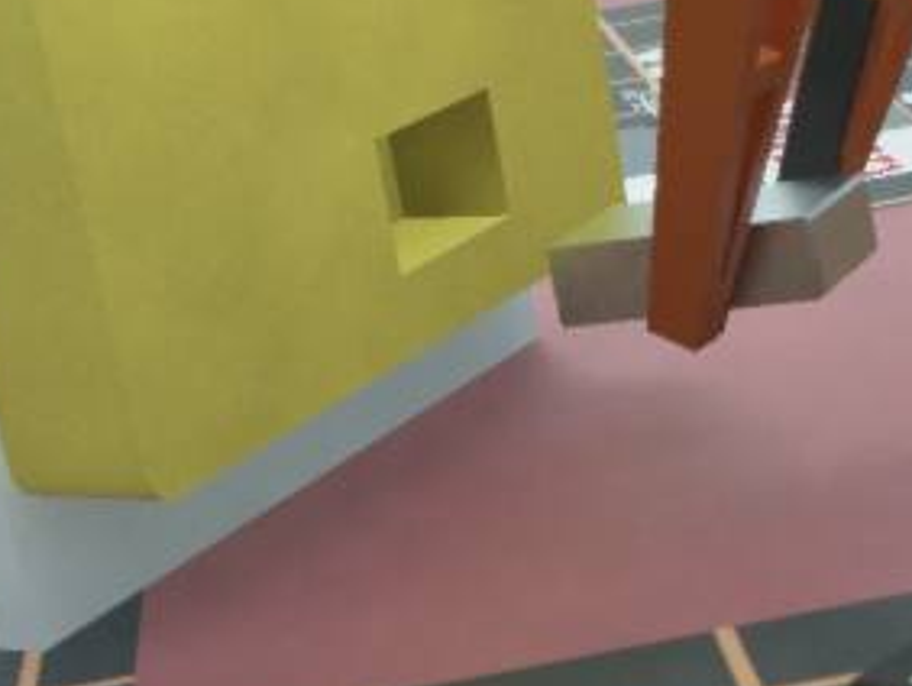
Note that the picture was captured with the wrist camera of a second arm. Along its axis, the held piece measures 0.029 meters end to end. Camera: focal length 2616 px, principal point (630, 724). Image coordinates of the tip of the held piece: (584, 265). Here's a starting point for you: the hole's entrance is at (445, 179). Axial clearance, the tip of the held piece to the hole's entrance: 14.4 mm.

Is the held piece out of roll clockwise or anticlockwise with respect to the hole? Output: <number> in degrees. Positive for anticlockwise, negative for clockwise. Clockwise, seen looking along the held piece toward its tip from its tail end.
0

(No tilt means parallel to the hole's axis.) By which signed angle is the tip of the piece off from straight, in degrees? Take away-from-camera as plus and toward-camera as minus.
-2°

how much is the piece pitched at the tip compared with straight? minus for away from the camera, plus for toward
+2°

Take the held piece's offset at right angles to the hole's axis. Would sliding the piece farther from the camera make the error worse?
Yes

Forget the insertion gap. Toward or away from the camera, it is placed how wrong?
Too far away from the camera

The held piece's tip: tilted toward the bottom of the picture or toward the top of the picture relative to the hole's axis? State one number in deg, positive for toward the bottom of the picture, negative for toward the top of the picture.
5

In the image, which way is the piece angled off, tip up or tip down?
Tip down

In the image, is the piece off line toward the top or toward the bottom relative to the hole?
Toward the bottom

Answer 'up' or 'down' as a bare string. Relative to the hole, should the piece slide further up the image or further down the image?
up

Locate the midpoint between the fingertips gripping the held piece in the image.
(740, 296)

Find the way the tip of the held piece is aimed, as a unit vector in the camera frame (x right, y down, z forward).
[-0.89, 0.03, 0.46]

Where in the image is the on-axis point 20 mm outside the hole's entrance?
(611, 173)

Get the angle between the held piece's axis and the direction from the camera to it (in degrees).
62°

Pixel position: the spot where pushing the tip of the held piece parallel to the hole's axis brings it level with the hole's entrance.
(467, 268)
